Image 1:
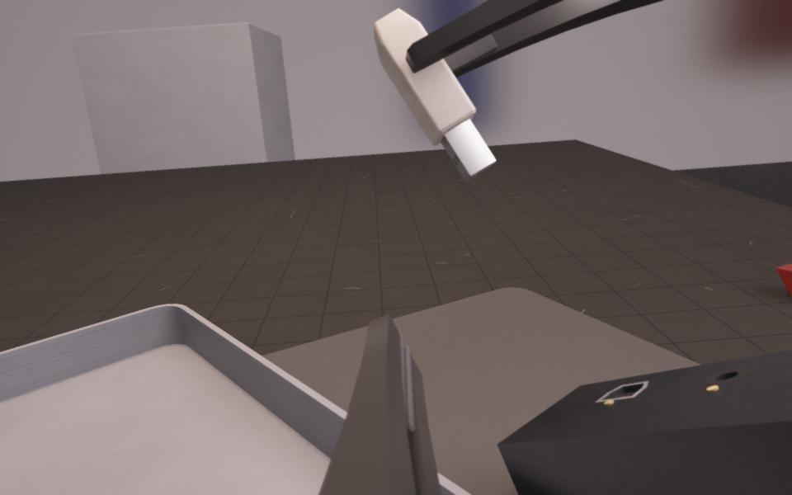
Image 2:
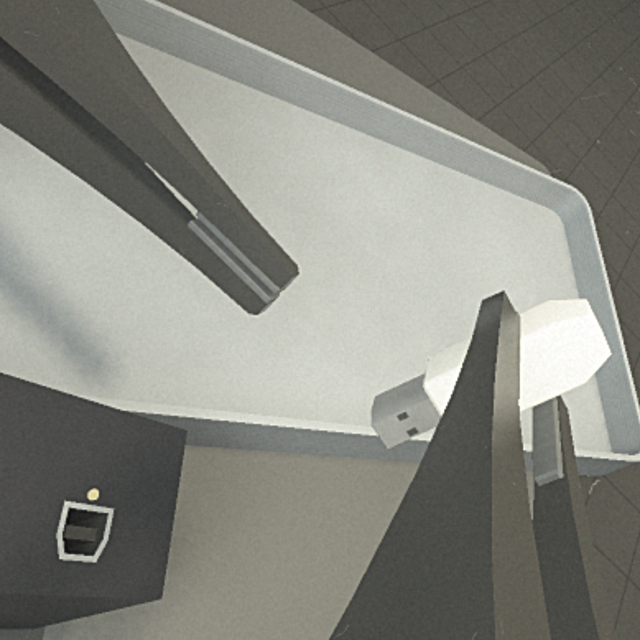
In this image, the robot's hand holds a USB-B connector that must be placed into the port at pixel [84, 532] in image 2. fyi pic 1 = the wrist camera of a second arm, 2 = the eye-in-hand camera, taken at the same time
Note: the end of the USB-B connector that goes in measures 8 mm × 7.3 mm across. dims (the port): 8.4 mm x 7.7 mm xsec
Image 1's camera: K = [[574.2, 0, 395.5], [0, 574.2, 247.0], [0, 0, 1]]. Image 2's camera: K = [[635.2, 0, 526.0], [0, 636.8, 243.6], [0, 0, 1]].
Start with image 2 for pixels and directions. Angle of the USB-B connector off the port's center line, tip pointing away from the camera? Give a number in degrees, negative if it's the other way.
-6
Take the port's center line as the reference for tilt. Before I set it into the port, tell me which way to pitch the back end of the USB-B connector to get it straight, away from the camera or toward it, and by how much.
Toward the camera by 6°
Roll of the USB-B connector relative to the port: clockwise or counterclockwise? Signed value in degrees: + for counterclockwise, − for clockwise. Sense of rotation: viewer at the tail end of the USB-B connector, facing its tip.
-36
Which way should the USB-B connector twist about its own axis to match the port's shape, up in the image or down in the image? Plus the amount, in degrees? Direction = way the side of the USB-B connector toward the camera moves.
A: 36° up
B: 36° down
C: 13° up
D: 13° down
B
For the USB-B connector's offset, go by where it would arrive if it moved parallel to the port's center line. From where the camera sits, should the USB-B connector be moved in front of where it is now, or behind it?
in front
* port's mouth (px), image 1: [624, 391]
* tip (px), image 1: [481, 171]
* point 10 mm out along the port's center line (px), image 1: [605, 350]
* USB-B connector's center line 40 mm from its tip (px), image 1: [392, 32]
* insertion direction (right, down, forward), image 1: [0.39, 0.92, -0.11]
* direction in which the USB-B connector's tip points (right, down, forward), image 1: [0.53, 0.84, -0.04]
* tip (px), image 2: [381, 425]
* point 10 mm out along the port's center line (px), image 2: [126, 520]
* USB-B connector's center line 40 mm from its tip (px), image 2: [584, 332]
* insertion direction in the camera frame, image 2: [-0.93, 0.31, 0.22]
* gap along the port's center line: 59.4 mm
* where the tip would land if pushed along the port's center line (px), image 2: [120, 498]
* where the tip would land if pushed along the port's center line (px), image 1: [586, 407]
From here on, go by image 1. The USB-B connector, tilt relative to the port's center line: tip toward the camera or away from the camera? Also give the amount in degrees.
away, 6°
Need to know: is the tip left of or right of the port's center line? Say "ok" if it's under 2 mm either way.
left
